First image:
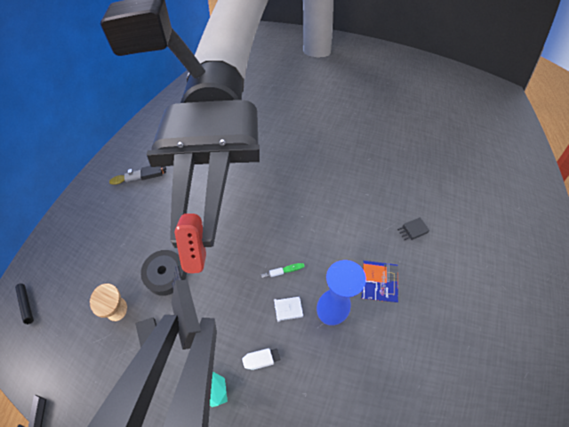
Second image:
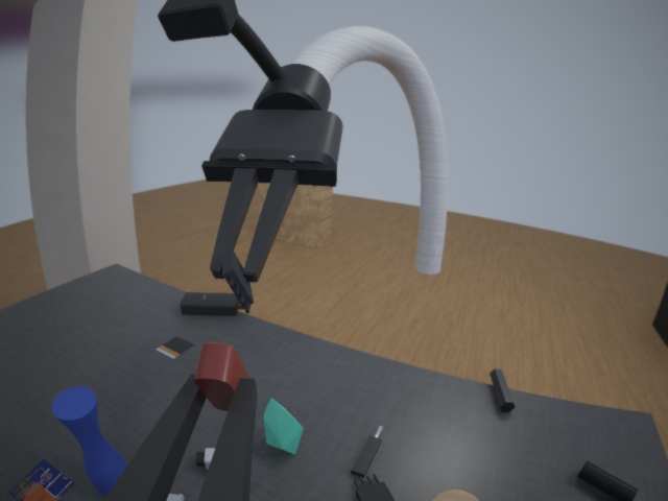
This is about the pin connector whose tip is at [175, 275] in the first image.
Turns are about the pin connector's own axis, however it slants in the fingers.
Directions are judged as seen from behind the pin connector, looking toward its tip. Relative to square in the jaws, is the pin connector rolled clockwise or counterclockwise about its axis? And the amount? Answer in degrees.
clockwise, 23.8°

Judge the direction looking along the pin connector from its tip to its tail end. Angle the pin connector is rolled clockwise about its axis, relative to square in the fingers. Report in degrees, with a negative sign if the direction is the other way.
-23.8

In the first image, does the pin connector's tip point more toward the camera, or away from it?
away
